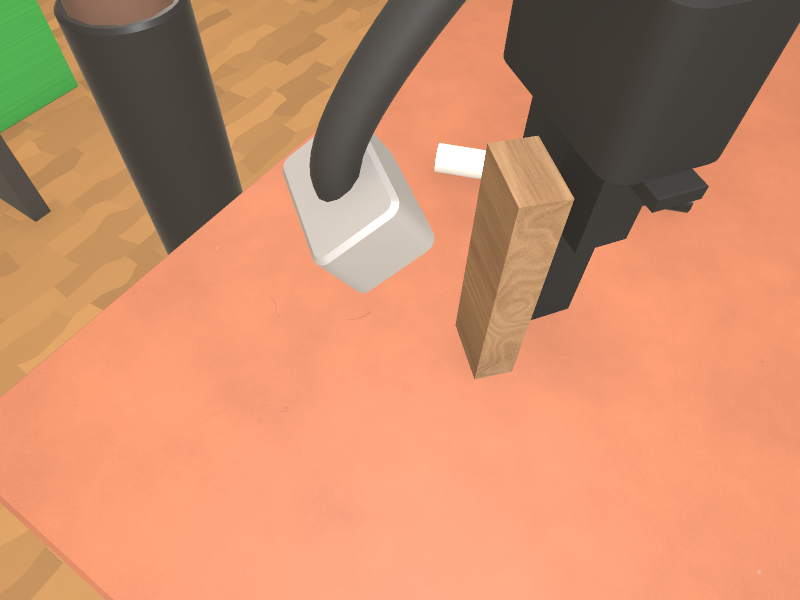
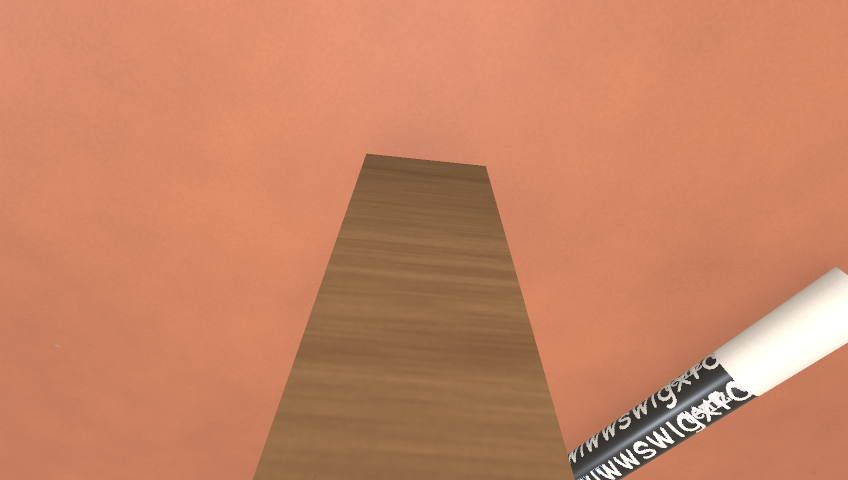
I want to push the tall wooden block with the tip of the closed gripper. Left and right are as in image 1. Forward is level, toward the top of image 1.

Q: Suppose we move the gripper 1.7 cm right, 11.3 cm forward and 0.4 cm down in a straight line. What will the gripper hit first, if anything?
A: The marker
